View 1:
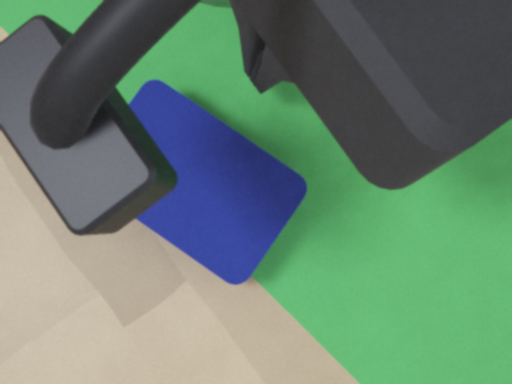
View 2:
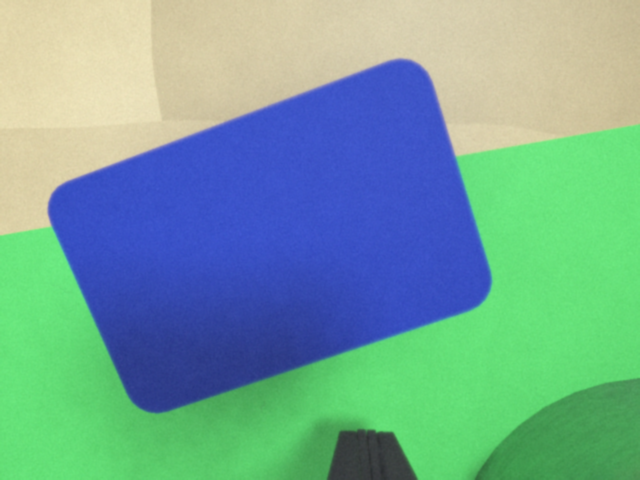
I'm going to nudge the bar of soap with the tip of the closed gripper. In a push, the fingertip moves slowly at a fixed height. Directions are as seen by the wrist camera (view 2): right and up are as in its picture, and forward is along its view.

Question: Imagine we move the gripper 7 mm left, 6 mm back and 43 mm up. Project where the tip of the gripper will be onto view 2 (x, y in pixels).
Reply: (333, 268)

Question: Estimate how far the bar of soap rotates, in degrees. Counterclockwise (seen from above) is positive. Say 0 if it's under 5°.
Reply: 15

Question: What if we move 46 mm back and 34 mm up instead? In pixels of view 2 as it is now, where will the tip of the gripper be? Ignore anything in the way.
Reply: (401, 366)

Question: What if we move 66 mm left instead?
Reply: (82, 453)
